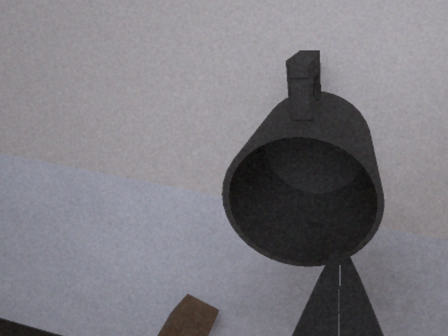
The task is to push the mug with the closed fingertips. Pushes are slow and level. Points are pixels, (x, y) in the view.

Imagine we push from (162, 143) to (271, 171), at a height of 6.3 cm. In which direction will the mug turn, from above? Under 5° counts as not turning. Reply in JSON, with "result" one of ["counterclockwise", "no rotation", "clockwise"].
{"result": "no rotation"}
